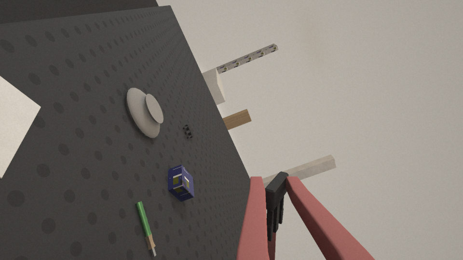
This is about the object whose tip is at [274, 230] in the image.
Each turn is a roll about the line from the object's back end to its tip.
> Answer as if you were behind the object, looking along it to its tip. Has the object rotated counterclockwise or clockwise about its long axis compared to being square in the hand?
clockwise

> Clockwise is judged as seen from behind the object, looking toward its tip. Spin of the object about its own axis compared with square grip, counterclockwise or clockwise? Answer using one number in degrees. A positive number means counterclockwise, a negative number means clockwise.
-31

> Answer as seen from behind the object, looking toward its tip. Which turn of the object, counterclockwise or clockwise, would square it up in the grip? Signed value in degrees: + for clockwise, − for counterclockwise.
-31
